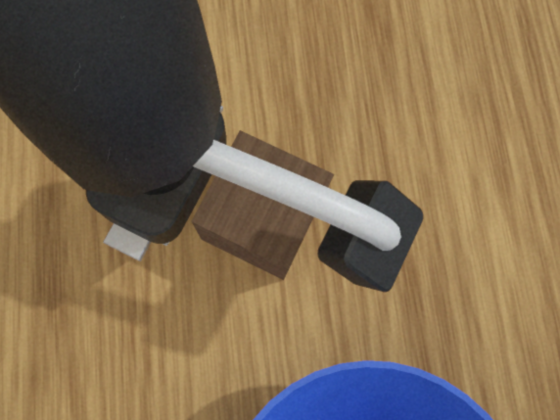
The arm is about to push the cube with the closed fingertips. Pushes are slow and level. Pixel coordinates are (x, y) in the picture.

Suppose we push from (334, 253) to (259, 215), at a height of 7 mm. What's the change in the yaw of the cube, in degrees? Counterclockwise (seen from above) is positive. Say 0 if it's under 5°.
0

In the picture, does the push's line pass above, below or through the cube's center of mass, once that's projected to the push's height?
Through it

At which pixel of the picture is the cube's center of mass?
(262, 209)

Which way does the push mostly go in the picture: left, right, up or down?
left
